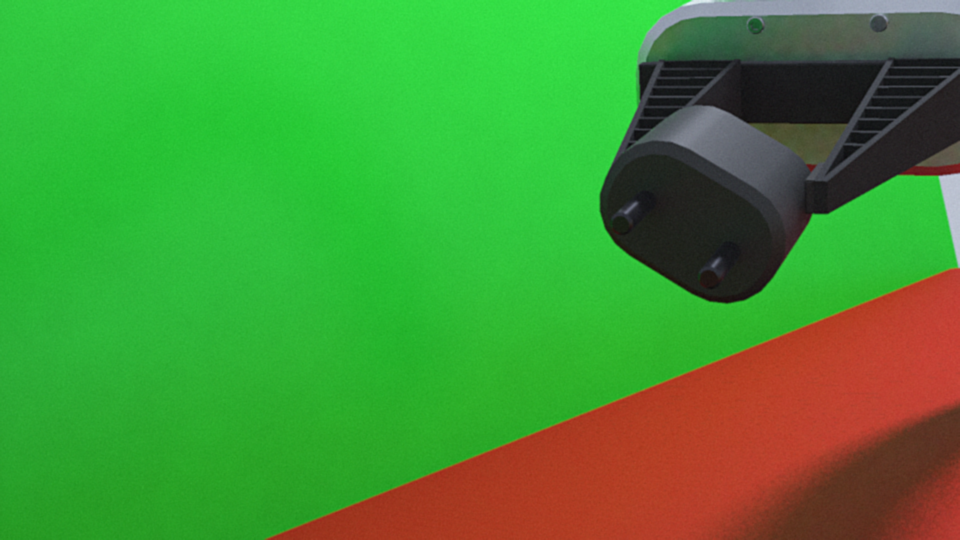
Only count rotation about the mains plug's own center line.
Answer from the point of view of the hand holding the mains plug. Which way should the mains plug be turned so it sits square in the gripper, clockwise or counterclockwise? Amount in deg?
31° clockwise
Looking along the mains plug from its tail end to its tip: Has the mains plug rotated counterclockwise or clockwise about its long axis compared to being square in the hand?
counterclockwise
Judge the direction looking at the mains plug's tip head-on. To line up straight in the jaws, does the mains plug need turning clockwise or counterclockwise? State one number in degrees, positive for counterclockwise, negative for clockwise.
31
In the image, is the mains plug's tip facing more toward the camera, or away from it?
toward
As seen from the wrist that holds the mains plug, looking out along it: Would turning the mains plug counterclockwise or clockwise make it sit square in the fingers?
clockwise
